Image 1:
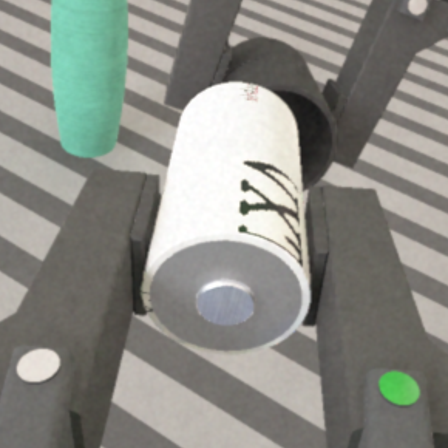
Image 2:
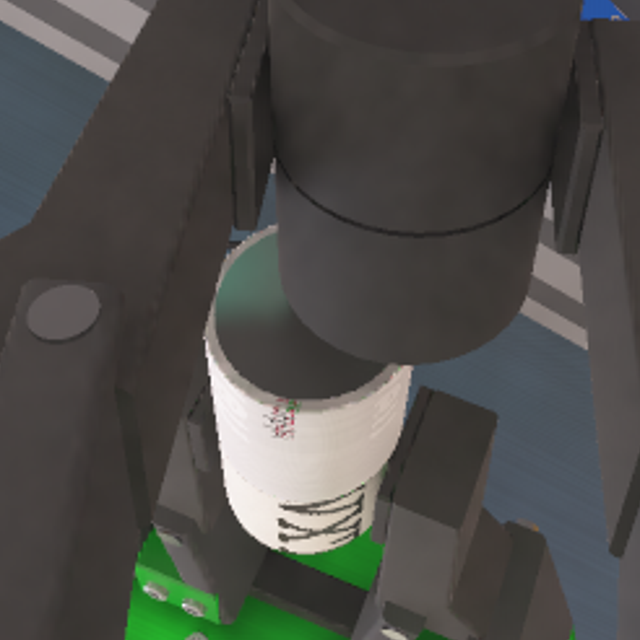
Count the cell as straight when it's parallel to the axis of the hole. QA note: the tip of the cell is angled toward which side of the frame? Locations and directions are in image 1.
Right
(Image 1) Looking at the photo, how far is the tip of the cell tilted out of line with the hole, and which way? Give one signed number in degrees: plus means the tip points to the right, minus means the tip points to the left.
6°
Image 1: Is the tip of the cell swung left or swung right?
It's swung right.
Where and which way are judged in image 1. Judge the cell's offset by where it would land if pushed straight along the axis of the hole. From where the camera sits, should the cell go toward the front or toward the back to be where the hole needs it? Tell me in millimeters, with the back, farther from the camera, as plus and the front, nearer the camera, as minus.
+7.3 mm
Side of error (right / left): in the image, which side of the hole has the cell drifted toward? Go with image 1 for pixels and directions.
Left
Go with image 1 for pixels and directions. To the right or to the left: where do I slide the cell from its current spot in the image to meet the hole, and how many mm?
To the right, 8.1 mm
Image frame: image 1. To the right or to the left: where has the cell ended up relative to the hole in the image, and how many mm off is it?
To the left, 8.1 mm
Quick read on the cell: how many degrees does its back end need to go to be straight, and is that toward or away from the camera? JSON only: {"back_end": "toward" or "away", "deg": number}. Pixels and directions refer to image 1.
{"back_end": "toward", "deg": 6}
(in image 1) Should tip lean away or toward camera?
away
